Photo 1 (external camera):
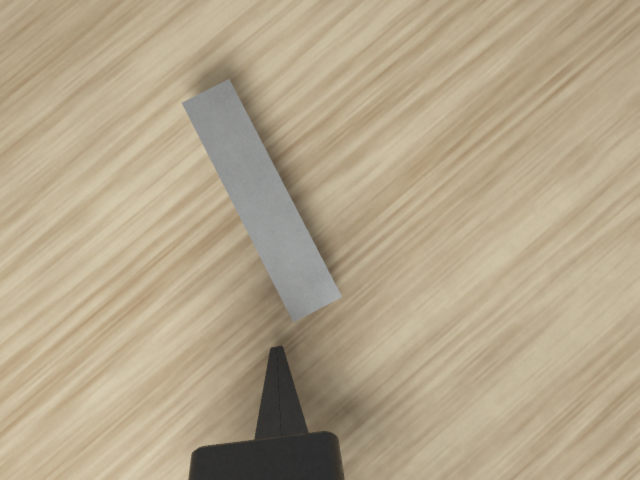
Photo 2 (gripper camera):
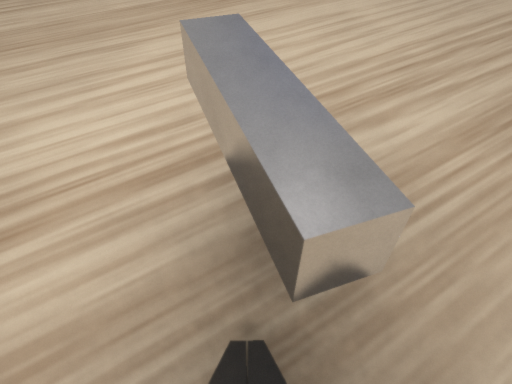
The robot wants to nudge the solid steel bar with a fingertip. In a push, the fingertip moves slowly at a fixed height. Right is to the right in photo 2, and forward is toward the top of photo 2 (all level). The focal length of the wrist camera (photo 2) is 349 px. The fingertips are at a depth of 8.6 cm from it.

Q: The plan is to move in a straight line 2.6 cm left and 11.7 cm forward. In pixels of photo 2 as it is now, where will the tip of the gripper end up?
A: (197, 100)

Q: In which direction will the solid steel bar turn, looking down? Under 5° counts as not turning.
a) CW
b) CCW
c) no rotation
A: c

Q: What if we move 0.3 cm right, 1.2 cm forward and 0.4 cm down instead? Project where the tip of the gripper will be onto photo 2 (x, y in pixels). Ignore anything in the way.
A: (258, 318)
